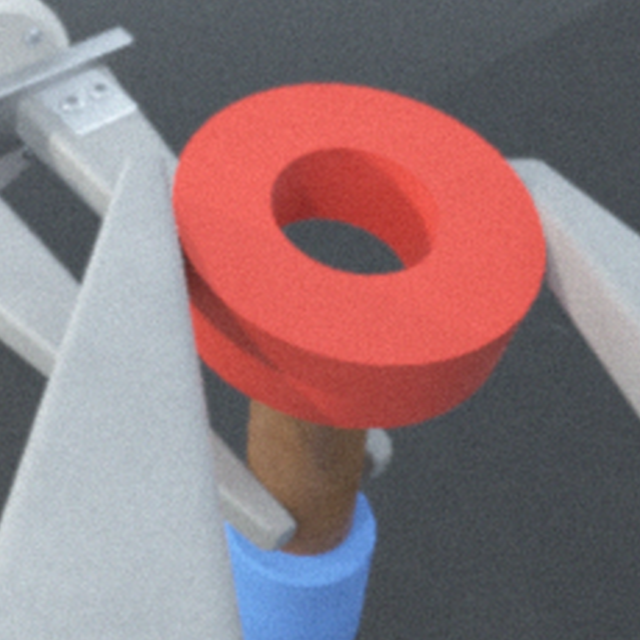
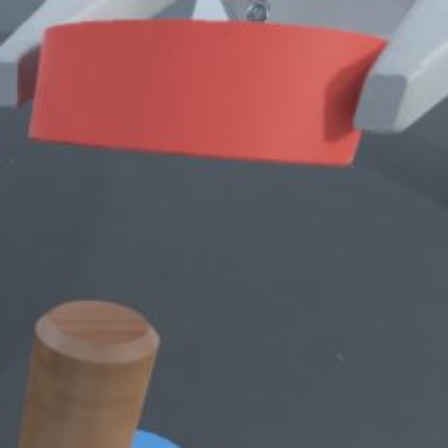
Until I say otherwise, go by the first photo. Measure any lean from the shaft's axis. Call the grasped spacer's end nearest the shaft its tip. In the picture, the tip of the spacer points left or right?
left
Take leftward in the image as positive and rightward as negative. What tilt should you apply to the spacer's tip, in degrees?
-7°
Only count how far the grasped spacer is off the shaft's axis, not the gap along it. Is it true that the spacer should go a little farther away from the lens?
Yes
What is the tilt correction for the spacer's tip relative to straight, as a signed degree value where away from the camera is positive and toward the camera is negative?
-10°
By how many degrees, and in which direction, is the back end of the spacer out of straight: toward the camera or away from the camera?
10°, toward the camera
